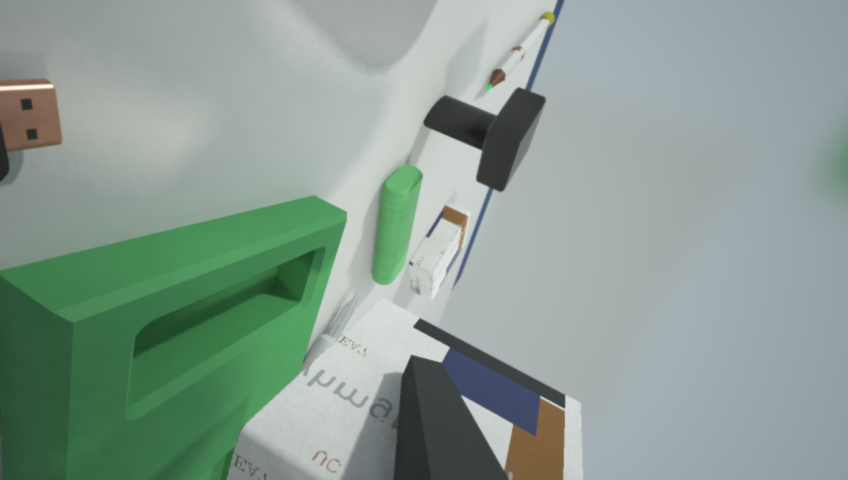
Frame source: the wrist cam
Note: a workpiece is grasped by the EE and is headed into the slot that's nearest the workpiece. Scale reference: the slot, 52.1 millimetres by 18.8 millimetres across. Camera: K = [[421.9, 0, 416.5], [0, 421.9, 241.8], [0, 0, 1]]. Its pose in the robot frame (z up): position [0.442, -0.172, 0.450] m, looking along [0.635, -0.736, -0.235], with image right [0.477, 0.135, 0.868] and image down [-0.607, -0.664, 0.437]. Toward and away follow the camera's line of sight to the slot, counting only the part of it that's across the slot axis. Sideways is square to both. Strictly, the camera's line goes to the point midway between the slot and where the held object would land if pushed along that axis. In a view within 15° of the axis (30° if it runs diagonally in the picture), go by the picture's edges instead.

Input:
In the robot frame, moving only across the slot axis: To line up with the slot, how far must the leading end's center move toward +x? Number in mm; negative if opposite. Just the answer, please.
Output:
4

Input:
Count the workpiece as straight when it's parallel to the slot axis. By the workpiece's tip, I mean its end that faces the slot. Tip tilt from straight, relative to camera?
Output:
2° toward the camera.

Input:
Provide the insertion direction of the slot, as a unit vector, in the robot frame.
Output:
[0.00, 0.00, -1.00]

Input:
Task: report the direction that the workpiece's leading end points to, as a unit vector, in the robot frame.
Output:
[-0.03, 0.02, -1.00]

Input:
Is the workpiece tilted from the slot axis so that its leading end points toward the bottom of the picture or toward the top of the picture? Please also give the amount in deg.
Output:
1° down

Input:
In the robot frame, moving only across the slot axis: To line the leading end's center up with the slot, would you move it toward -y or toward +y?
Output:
-y

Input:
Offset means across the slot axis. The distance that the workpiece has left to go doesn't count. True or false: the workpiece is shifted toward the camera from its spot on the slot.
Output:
True

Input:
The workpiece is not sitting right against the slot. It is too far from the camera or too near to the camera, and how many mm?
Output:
Too near to the camera, by 3 mm.

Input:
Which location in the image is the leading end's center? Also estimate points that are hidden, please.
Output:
(319, 378)

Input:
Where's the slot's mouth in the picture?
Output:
(247, 315)

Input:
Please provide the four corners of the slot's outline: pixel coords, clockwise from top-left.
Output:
(144, 332), (322, 251), (306, 306), (134, 413)

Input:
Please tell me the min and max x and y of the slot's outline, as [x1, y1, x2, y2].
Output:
[134, 251, 322, 413]

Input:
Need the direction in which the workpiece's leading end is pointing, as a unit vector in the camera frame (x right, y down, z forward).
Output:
[-0.88, -0.43, 0.20]

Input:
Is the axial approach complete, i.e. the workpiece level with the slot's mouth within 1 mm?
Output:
No

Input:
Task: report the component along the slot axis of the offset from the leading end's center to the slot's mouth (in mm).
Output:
23

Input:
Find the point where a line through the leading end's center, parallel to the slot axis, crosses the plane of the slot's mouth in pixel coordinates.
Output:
(233, 323)
